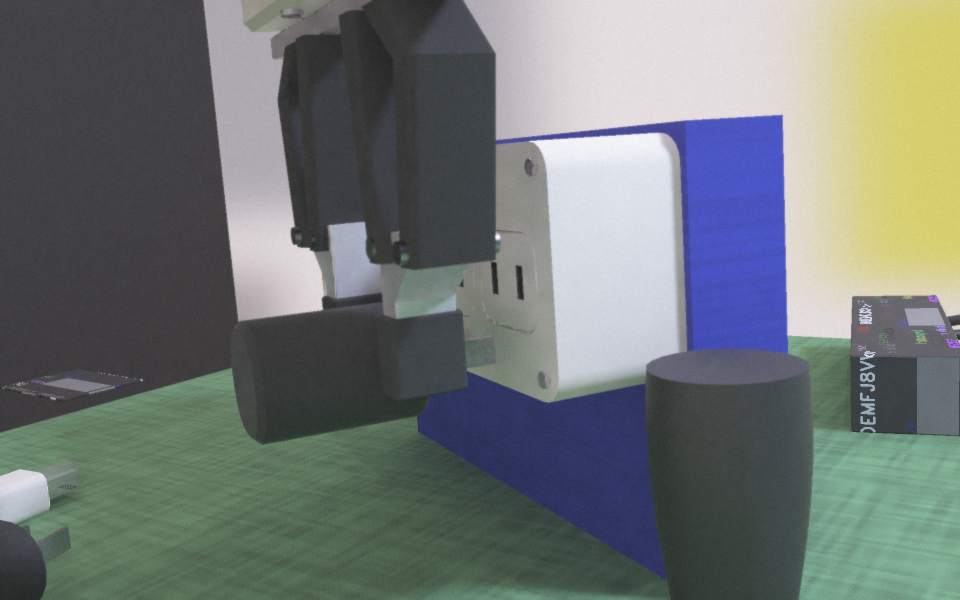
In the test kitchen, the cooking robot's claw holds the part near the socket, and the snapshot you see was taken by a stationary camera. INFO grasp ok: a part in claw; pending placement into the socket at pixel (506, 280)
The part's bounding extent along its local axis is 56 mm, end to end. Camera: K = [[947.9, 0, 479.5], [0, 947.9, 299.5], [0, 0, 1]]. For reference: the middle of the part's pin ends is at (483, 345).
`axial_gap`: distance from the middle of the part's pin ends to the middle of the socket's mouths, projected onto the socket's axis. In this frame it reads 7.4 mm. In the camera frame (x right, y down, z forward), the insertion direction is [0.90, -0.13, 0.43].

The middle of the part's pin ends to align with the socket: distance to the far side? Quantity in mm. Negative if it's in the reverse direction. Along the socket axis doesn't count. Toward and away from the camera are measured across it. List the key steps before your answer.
Tip at (483, 345), socket at (506, 280)
Gap along the axis ≈ 7.4 mm
Pushed straight in, it lands at (511, 340)
Its miss has a component of 4.9 px to the far side
Scale that way ≈ 1.91 px/mm
Offset = 4.9 / 1.91 = 2.6 mm
So: -2.6
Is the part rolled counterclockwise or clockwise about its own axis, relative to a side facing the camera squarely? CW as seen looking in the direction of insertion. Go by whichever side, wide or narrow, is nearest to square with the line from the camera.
clockwise
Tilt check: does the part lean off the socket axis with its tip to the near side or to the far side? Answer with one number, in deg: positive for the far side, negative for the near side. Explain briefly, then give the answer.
If it were straight, the part would be seen about 65° from end-on
It's seen about 67° from end-on
Its back end leans 67 - 65 = 2° to the far side, so its tip points to the near side
So: -2
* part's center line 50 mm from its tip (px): (270, 378)
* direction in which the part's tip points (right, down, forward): [0.91, -0.12, 0.40]
